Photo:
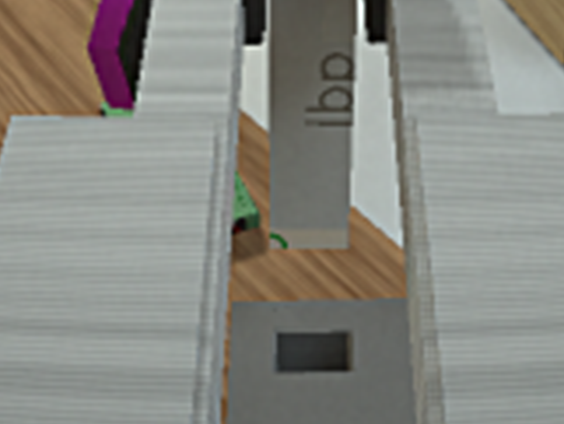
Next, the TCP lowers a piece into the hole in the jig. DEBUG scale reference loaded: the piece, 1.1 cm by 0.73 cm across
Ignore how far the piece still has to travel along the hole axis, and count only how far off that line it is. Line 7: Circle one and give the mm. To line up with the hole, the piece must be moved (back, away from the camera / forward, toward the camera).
Forward, toward the camera, 4.9 mm
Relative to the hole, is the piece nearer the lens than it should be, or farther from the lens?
Farther
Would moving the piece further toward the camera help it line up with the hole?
Yes
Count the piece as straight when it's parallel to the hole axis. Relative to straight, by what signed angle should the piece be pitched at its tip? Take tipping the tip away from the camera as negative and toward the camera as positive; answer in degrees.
-9°
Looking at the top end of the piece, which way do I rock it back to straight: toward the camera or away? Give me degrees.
Toward the camera, 9°
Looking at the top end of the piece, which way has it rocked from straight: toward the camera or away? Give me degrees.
Away from the camera, 9°
